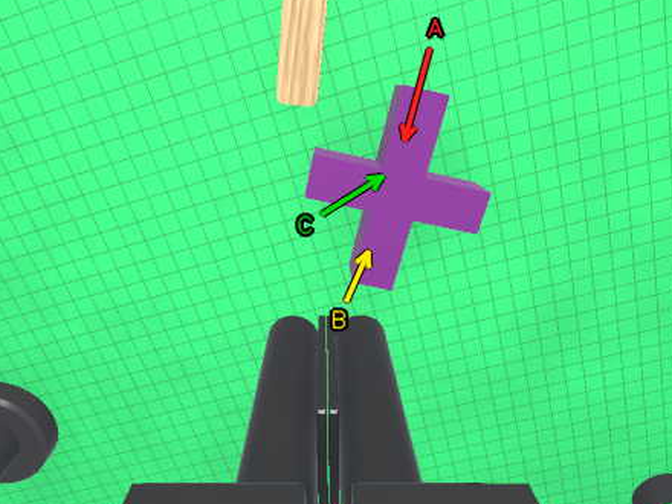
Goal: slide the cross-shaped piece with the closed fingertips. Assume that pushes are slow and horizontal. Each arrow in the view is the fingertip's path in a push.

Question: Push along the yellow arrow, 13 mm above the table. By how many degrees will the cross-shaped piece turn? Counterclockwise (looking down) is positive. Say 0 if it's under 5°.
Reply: 0
